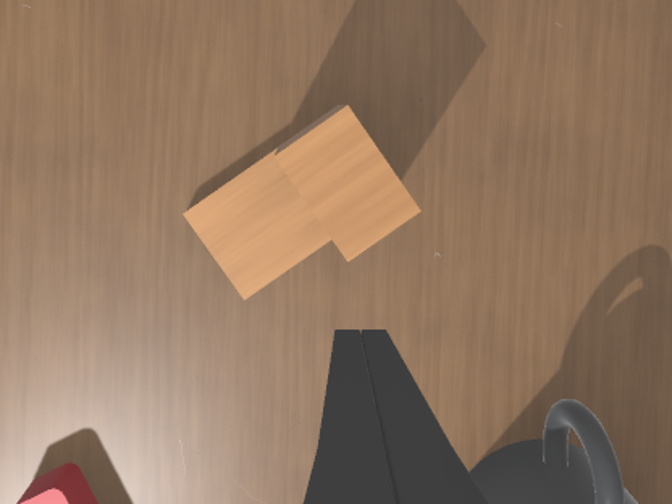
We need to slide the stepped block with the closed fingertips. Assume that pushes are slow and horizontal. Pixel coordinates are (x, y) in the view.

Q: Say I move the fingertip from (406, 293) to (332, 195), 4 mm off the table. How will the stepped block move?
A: It slides along with almost no turn.

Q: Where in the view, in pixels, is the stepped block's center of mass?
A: (323, 185)

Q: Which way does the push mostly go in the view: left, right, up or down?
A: up
